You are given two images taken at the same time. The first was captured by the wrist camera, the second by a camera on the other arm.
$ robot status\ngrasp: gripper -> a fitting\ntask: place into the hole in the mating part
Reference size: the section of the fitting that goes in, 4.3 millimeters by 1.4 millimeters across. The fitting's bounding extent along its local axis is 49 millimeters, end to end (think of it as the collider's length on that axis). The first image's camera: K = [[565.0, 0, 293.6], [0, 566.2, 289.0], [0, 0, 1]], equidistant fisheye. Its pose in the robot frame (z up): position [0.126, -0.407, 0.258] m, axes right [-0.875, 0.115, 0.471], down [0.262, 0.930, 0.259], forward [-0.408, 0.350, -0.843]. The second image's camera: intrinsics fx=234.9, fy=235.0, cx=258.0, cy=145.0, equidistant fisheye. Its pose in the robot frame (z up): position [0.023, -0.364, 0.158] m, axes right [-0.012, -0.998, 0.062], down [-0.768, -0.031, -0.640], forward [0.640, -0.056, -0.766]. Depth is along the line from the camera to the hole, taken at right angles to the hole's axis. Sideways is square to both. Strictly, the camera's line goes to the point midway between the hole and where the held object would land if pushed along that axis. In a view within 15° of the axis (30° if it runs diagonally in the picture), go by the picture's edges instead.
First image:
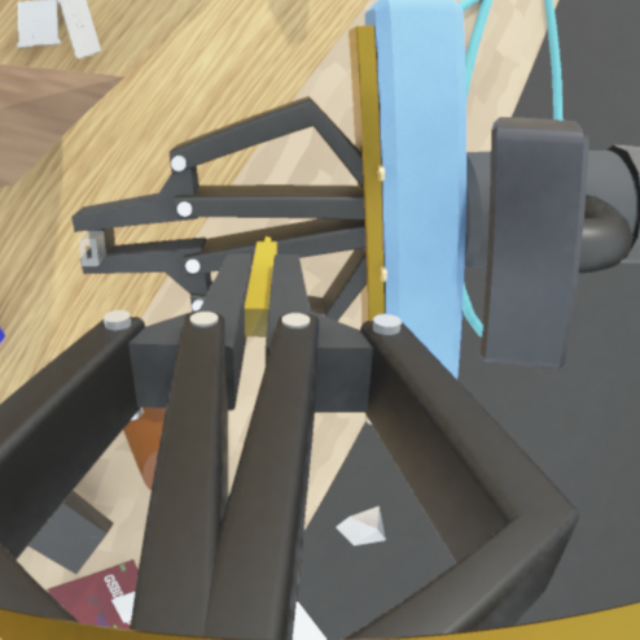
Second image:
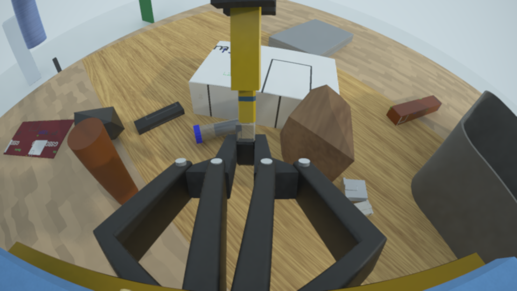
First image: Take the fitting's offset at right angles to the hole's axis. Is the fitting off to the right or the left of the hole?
It's off to the right.
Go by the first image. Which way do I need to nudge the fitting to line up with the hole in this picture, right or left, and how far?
Left, 47.8 mm
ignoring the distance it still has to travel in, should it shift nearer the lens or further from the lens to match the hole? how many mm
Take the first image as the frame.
further from the lens, 37.0 mm
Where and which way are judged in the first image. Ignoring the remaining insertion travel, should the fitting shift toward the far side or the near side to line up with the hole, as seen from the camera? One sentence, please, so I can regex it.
It should shift toward the far side.
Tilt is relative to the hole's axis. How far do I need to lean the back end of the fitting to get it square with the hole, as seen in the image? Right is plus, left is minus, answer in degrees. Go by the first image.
2.0°
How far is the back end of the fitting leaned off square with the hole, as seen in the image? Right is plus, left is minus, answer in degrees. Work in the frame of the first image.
-2.0°
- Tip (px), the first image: (268, 243)
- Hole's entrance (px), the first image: (88, 252)
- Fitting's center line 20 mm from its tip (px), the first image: (264, 269)
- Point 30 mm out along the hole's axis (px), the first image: (58, 288)
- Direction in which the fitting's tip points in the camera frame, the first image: [0.00, -0.39, 0.92]
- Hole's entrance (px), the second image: (245, 123)
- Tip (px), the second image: (246, 122)
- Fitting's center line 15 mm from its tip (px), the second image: (246, 60)
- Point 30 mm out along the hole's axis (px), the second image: (244, 64)
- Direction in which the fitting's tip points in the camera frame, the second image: [0.00, 0.93, 0.37]
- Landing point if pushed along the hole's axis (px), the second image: (248, 190)
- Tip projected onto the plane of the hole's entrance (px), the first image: (268, 223)
